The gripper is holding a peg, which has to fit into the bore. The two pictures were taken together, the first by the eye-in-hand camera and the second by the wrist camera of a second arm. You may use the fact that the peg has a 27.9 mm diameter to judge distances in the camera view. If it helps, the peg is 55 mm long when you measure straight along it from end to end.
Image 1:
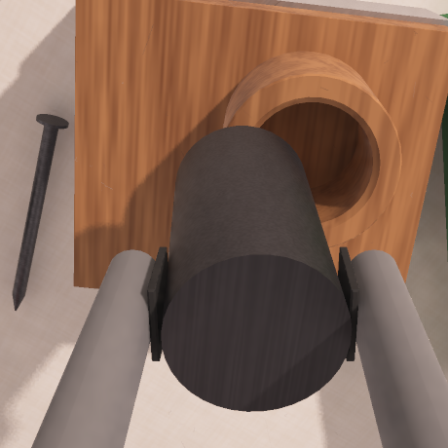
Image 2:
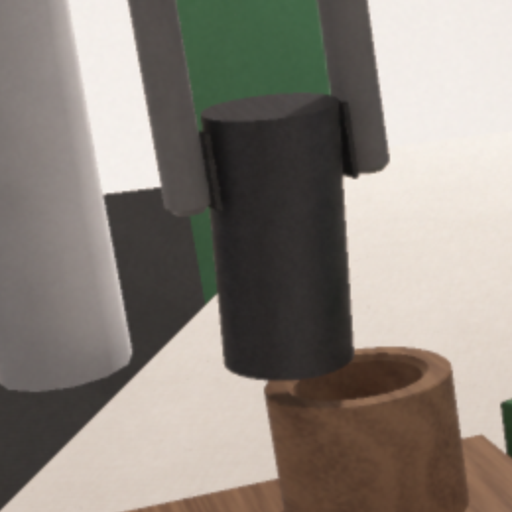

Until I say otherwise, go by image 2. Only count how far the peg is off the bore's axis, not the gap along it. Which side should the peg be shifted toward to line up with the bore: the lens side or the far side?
the far side

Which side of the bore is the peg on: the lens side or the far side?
the lens side

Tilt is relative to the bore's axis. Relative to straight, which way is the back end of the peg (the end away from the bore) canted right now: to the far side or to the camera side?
Camera side

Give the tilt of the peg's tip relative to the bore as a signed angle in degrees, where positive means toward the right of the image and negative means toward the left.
-4.5°

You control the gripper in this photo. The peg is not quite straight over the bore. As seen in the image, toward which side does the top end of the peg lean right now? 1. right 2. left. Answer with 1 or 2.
1

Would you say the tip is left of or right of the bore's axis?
left

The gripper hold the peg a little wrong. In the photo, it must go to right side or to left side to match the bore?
Right side
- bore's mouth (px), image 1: (310, 167)
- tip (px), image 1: (241, 189)
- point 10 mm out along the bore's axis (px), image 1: (313, 181)
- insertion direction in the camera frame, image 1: [0.00, -0.42, 0.91]
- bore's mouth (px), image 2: (356, 375)
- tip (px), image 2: (288, 357)
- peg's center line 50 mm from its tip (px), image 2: (270, 128)
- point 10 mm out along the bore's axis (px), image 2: (349, 332)
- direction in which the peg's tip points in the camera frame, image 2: [0.13, 0.94, 0.31]
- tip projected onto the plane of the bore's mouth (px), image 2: (294, 394)
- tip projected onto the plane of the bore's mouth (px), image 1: (241, 176)
